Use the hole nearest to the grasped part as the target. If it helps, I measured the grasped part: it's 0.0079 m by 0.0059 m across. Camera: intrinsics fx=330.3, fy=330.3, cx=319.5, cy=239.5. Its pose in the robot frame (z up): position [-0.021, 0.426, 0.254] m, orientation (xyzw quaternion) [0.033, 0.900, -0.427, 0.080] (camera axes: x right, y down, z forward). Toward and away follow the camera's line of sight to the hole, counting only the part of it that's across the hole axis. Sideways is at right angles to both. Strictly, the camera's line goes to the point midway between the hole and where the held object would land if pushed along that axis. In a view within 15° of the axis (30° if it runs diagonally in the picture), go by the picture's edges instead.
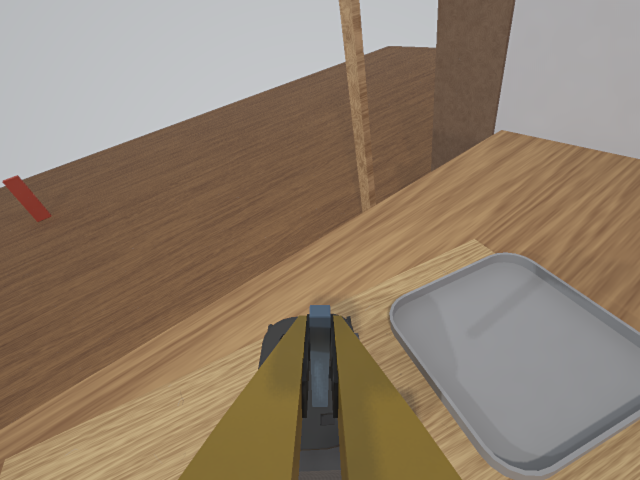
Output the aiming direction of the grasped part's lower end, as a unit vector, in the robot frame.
[0.17, 0.00, -0.99]
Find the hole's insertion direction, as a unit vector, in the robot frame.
[0.00, 0.00, -1.00]
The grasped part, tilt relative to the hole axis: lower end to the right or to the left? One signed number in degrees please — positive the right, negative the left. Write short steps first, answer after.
Lower end at (319, 401)
50 mm back along its center line: (319, 346)
If it were straight, that would be at (299, 347)
The difference has a component of 19.4 px to the right
At about 2.39 px/mm, that's 19.4 / 2.39 = 8.1 mm
Its rear end leans asin(8.1 / 50) = 9° that way, so its lower end points to the left
Answer: -9
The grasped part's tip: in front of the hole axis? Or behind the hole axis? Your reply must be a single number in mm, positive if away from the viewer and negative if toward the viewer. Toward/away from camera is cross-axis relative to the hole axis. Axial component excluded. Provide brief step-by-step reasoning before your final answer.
Lower end at (319, 401), hole at (327, 418)
Gap along the axis ≈ 25.9 mm
Pushed straight in, it lands at (327, 422)
Its miss has a component of 3.4 px toward the viewer
Scale that way ≈ 1.81 px/mm
Offset = 3.4 / 1.81 = 1.9 mm
Answer: -1.9
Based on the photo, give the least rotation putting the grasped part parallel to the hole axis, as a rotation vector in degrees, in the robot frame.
[0, 10, 0]
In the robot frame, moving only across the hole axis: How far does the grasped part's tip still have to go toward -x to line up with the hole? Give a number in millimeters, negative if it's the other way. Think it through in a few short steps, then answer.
Move to the right ≈ 0.7 mm, along [-0.94, -0.35, 0.00]
Move away from the viewer ≈ 1.9 mm, along [0.35, -0.94, 0.00]
x: 0.7 × -0.94 + 1.9 × 0.35 = 0.0 mm
Answer: 0.0
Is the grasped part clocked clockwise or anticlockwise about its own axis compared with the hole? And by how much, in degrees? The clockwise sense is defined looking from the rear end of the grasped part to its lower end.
0°
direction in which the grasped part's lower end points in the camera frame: [0.00, 0.78, 0.63]
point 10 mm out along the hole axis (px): (324, 411)
